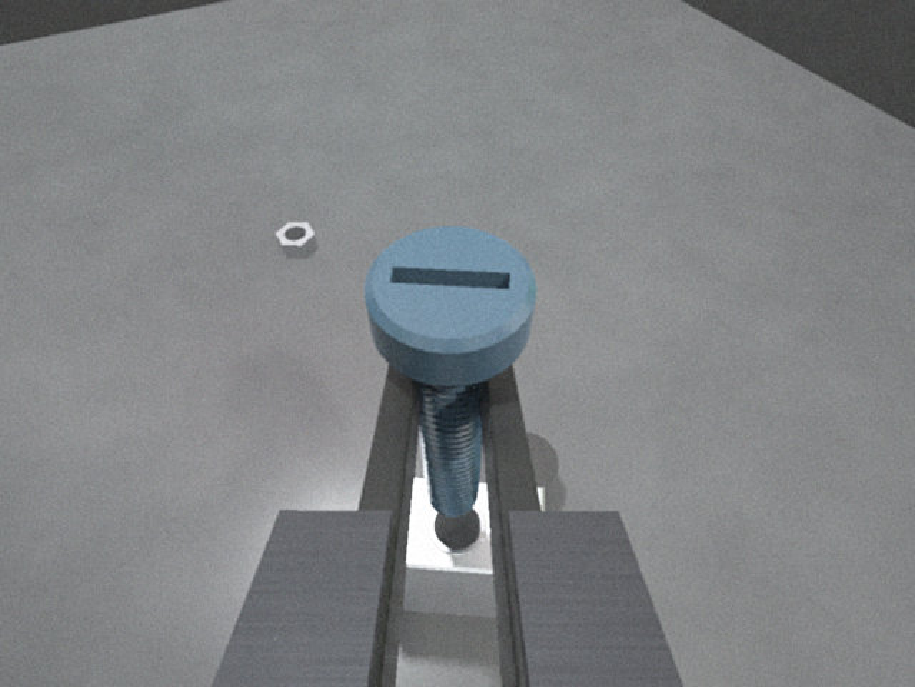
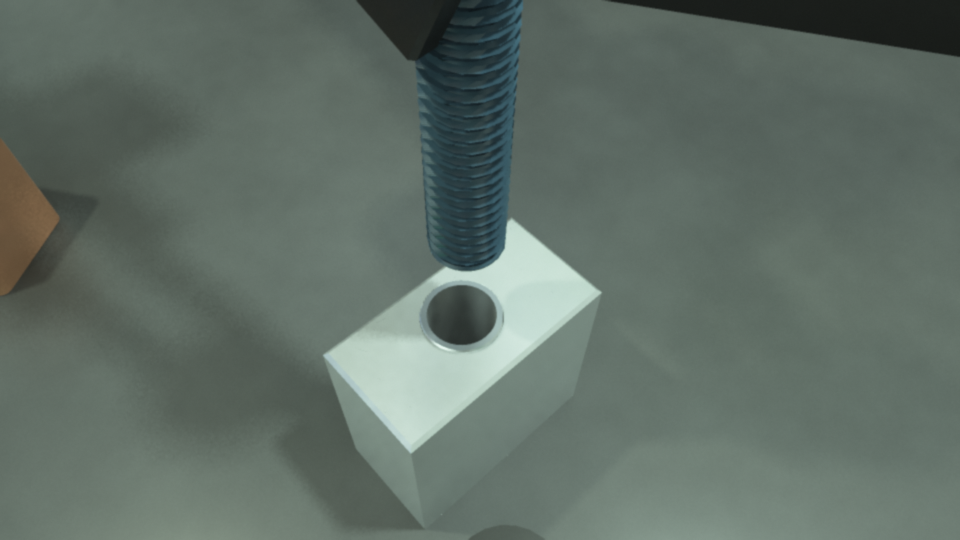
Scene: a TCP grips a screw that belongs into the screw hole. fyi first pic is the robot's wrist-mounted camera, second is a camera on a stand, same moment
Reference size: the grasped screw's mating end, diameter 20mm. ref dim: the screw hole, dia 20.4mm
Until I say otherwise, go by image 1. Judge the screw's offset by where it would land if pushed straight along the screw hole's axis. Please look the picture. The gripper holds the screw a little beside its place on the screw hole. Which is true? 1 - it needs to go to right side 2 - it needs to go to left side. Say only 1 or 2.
1
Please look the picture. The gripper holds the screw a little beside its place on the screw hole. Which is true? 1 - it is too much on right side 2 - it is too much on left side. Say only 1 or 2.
2
